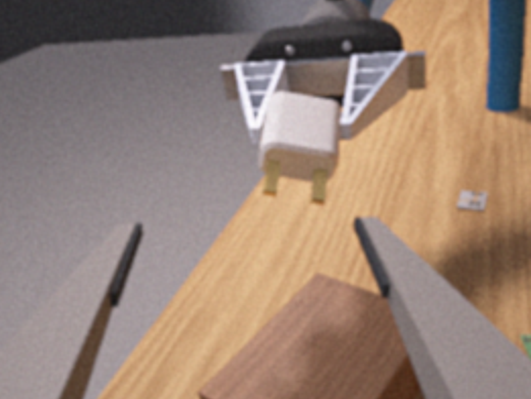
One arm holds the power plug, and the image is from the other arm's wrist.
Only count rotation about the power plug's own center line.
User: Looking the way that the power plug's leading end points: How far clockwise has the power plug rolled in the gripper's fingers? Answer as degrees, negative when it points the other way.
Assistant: -19.2
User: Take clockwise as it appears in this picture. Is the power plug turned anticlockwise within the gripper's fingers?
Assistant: No
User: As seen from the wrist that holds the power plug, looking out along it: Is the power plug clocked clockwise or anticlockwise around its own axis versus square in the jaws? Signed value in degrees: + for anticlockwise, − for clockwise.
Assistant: 19.2
